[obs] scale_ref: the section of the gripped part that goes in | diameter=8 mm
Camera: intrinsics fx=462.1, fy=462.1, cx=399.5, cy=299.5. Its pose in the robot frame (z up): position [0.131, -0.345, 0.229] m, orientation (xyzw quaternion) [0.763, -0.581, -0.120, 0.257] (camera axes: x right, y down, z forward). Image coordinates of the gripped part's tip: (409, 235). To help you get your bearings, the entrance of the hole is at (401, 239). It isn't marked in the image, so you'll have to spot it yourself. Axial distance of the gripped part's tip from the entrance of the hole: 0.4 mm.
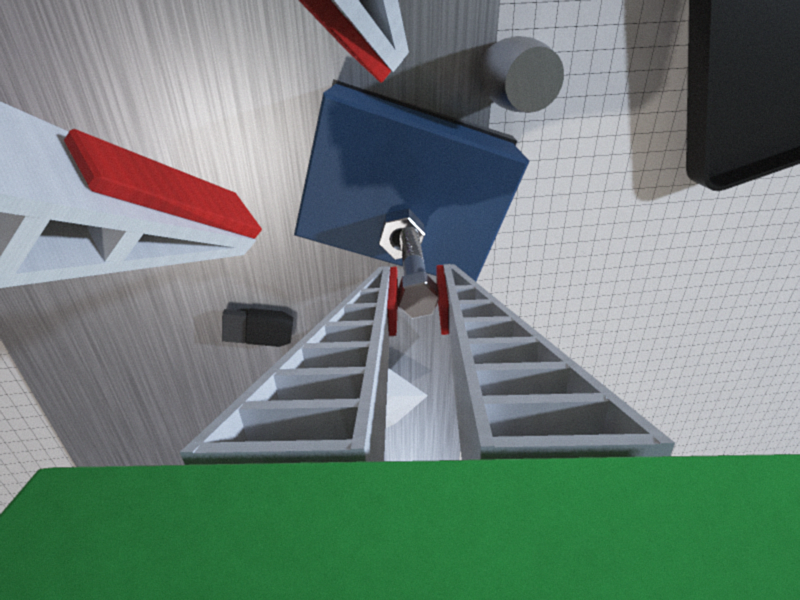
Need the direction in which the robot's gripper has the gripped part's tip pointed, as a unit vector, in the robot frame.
[0.01, -0.08, -1.00]

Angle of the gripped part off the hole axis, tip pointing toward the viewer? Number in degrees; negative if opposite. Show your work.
Tip at (409, 235)
50 mm back along its center line: (418, 297)
If it were straight, that would be at (409, 294)
The difference has a component of 3.4 px away from the viewer
At about 2.72 px/mm, that's 3.4 / 2.72 = 1.2 mm
Its tail end leans asin(1.2 / 50) = 1° that way, so its tip points toward the viewer
Answer: +1

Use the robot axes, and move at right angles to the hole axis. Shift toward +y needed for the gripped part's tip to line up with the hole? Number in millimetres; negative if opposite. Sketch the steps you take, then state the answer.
Move to the right ≈ -3.2 mm, along [0.28, -0.95, 0.13]
Move away from the viewer ≈ 2.0 mm, along [-0.96, -0.28, 0.04]
y: -3.2 × -0.95 + 2.0 × -0.28 = 2.5 mm
Answer: +2.5

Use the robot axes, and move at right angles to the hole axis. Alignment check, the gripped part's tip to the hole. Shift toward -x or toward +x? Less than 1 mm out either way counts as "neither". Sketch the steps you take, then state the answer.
Move to the right ≈ -3.2 mm, along [0.28, -0.95, 0.13]
Move away from the viewer ≈ 2.0 mm, along [-0.96, -0.28, 0.04]
x: -3.2 × 0.28 + 2.0 × -0.96 = -2.8 mm
Answer: -x

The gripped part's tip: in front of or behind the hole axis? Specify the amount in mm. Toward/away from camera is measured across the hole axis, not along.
2.0 mm in front

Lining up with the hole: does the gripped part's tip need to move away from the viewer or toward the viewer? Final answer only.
away

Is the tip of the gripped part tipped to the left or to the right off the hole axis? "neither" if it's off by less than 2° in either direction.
left

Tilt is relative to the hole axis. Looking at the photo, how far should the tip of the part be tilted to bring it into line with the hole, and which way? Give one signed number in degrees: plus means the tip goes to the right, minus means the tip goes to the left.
3°

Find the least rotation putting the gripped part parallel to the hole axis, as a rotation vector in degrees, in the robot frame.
[-3, 0, 0]
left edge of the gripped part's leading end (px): (400, 235)
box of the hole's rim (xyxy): [391, 230, 411, 248]
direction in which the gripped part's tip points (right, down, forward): [-0.04, -0.52, 0.85]
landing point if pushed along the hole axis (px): (409, 235)
